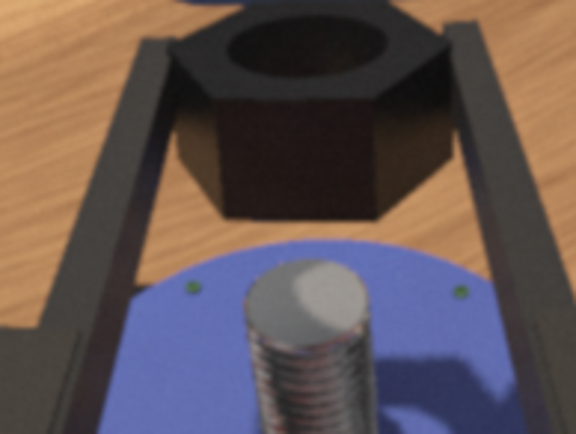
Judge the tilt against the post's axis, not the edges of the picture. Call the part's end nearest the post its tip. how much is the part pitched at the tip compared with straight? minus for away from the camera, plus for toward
+14°
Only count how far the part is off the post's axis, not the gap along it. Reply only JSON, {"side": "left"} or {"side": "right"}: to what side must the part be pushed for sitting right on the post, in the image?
{"side": "left"}
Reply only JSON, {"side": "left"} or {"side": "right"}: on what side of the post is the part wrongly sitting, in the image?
{"side": "right"}
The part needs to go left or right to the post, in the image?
Left
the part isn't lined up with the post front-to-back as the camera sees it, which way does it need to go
back, away from the camera
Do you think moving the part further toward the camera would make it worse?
Yes
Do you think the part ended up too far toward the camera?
Yes
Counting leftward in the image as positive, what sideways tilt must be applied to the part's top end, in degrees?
2°
